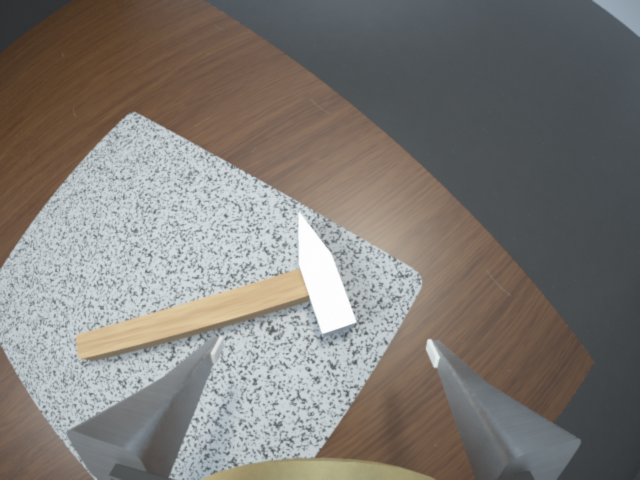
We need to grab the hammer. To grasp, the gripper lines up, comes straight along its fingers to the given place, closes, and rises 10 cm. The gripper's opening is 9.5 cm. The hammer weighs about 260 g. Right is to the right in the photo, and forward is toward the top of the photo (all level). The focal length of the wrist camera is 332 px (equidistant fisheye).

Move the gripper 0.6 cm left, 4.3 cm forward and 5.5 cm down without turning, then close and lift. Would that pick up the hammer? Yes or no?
No

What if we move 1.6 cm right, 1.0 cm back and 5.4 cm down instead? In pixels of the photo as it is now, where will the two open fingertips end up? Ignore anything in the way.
[274, 368] and [427, 368]

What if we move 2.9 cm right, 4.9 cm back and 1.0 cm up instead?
[279, 451] and [494, 438]

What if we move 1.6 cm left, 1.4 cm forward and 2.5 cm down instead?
[212, 320] and [383, 325]

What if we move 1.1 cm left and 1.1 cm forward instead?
[204, 316] and [402, 321]

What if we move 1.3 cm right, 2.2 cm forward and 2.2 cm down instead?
[260, 307] and [433, 308]

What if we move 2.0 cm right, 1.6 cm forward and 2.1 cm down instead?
[274, 317] and [448, 316]

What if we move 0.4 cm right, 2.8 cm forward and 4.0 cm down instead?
[253, 304] and [410, 306]
